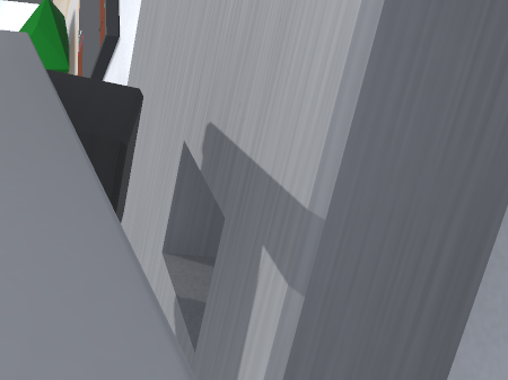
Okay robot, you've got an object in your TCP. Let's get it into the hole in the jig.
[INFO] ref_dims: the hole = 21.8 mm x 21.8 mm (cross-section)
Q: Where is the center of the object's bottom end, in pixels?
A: (125, 184)
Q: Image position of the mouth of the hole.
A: (189, 237)
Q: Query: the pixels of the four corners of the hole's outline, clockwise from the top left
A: (184, 139), (225, 218), (195, 353), (161, 252)
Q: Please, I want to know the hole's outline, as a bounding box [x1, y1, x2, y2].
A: [161, 139, 225, 353]
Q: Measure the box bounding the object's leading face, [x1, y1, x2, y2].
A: [103, 96, 143, 289]
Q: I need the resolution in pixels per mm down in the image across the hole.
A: 7.0
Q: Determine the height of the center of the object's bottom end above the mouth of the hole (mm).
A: 12.7 mm
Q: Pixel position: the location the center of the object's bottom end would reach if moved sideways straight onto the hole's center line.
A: (107, 230)
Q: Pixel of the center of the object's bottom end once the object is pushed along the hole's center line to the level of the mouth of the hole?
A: (215, 193)
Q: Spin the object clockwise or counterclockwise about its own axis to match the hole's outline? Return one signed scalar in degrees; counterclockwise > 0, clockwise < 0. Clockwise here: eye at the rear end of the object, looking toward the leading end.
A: -3
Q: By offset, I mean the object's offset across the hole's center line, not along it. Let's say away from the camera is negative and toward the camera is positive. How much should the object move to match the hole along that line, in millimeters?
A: -11.4 mm
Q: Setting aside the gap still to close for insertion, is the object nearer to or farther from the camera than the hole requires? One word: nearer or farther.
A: nearer
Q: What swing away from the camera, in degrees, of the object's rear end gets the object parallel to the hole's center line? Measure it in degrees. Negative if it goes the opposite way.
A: -15
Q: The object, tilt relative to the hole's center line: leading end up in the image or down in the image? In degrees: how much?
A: Down, 9°
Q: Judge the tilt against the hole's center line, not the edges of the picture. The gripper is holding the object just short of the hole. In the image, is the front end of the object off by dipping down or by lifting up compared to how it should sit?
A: down
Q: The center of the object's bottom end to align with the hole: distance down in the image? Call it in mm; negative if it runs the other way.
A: +6.5
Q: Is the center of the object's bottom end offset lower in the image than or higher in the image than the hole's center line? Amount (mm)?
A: Higher, 6.5 mm
